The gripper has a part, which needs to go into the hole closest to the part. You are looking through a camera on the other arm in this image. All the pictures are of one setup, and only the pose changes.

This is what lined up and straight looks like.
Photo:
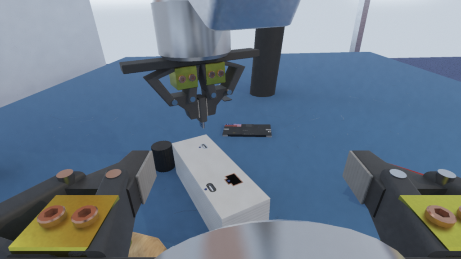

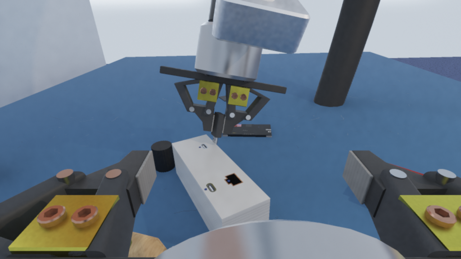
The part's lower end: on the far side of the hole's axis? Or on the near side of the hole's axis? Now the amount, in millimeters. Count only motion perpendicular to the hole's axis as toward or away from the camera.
3 mm to the far side
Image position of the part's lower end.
x=214, y=142
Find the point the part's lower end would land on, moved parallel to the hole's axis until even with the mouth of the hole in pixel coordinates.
x=214, y=143
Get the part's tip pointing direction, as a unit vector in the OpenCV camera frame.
[-0.17, 0.95, 0.26]

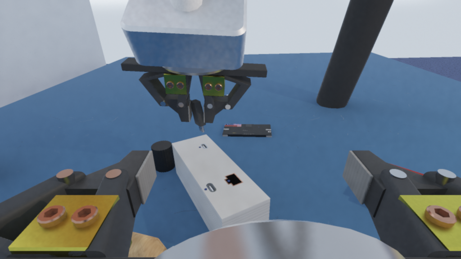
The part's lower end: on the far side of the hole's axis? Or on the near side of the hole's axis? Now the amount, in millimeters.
2 mm to the far side
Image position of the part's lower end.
x=202, y=131
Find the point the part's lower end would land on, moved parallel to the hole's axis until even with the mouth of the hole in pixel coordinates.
x=203, y=145
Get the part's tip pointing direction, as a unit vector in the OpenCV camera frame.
[0.16, 0.89, 0.42]
